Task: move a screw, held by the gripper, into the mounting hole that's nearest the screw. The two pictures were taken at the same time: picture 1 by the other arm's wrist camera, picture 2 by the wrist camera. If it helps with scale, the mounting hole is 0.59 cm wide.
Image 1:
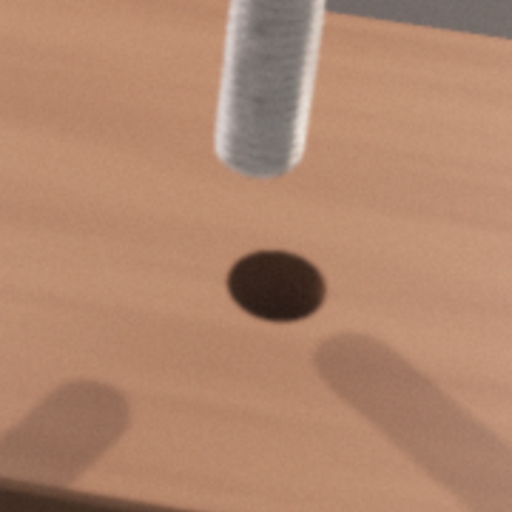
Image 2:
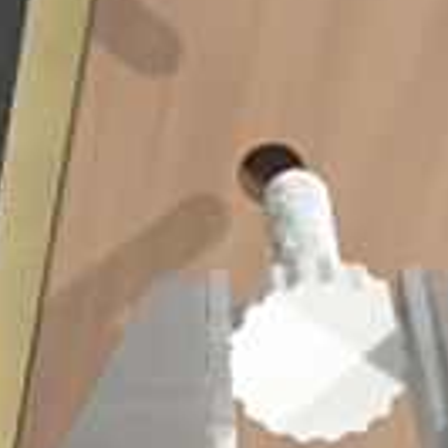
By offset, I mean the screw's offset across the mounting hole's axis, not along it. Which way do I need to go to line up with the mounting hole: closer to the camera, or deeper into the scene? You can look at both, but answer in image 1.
Closer to the camera.
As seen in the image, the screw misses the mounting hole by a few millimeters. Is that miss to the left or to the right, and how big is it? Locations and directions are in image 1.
To the left, 2 mm
